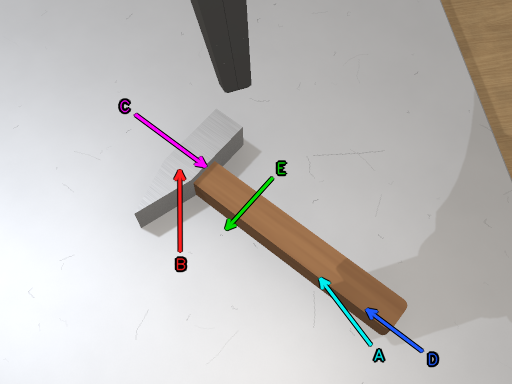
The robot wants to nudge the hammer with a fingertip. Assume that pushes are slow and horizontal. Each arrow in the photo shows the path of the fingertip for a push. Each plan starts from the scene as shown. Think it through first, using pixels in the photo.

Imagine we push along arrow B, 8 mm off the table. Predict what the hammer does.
Center of mass: [204, 170]
Path: [180, 250] to [179, 171]
Looking along the push, its line passes 18 mm left of the center of mass.
Pushing on the left turns it clockwise.
Answer: It slides, and turns clockwise by about 40° (seen from above).

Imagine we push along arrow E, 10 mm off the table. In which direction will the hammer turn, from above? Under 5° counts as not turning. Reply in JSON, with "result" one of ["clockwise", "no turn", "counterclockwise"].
Center of mass: [204, 170]
Path: [272, 178] to [226, 228]
Looking along the push, its line passes 40 mm left of the center of mass.
Pushing on the left turns it clockwise.
Answer: {"result": "clockwise"}
